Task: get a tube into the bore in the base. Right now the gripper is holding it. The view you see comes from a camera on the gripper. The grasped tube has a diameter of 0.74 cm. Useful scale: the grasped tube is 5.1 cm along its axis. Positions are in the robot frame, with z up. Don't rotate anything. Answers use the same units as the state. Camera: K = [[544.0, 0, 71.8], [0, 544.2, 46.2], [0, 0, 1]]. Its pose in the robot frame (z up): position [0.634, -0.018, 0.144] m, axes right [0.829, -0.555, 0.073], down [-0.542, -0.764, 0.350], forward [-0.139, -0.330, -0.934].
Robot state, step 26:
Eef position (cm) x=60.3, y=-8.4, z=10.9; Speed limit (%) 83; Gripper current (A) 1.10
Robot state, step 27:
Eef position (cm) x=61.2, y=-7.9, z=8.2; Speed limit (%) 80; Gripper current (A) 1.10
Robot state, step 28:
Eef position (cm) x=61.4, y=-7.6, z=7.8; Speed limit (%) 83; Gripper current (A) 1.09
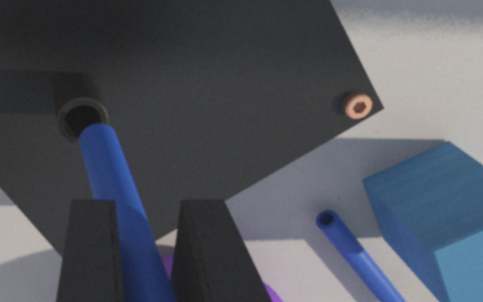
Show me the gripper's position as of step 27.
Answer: x=61.2, y=-7.9, z=8.2
